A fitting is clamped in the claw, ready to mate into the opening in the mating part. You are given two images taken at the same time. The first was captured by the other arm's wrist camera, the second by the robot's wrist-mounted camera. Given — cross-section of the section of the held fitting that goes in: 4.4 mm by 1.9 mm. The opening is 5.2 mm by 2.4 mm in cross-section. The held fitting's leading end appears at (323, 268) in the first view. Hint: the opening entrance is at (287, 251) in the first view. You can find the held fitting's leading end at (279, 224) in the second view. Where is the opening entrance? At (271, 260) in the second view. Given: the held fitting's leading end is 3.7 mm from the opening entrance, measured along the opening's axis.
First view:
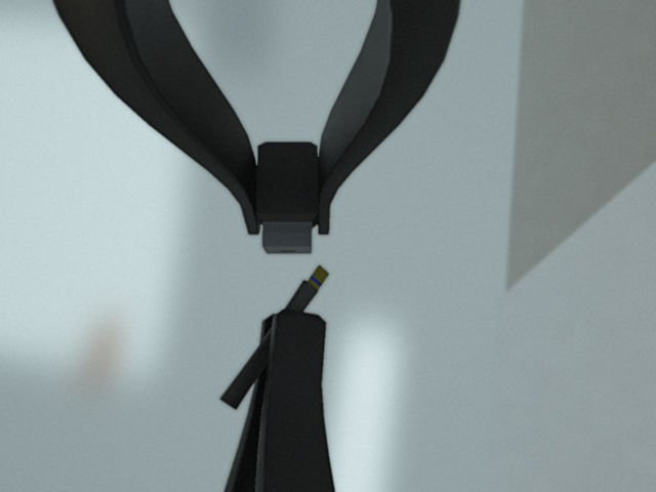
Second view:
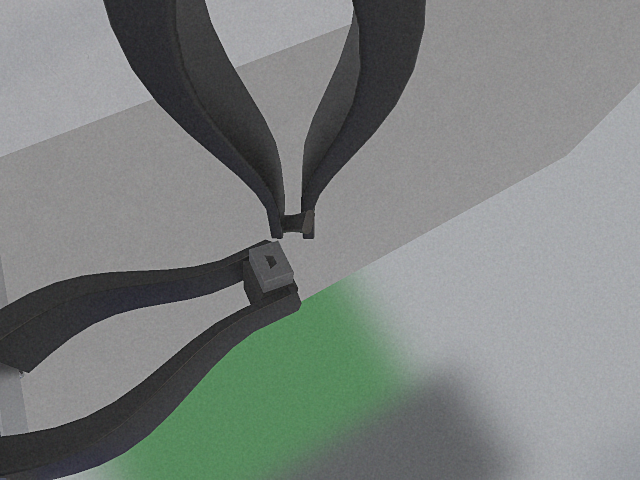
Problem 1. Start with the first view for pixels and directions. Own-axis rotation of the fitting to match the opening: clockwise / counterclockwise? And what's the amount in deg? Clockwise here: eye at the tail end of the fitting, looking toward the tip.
Counterclockwise, 33 degrees
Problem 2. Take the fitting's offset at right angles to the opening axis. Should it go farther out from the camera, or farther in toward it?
Farther in toward the camera, 6.1 mm.
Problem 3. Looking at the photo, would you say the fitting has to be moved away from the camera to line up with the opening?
No
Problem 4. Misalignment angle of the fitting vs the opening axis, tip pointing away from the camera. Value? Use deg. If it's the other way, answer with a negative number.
7
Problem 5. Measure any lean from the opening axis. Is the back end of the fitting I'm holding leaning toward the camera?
Yes.
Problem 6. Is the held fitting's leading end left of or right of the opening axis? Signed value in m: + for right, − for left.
0.0094
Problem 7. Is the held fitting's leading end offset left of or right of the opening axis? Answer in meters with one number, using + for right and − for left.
0.0094
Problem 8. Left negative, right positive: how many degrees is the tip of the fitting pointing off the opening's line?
34°
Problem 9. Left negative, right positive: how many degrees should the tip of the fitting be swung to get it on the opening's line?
-34°
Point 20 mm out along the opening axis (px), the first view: (287, 328)
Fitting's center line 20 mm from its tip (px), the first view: (280, 328)
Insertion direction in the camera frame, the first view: [0.00, -0.98, 0.18]
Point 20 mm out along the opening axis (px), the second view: (274, 222)
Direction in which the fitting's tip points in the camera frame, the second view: [-0.23, -0.02, 0.97]
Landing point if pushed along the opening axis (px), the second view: (278, 231)
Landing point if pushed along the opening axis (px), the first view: (322, 255)
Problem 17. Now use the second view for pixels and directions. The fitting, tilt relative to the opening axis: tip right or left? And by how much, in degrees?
Left, 9 degrees
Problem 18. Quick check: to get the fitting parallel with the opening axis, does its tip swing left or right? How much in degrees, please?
Right, 9 degrees
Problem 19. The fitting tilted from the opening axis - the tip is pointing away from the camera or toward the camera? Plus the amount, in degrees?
Away, 34 degrees
